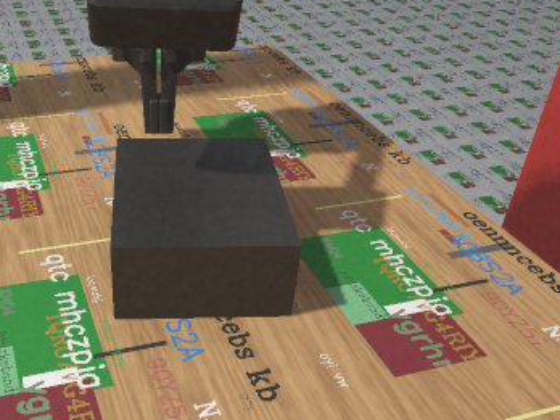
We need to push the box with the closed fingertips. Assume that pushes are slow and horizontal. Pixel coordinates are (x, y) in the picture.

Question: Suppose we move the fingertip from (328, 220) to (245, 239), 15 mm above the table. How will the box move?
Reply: It slides, and turns clockwise by about 10° (seen from above).
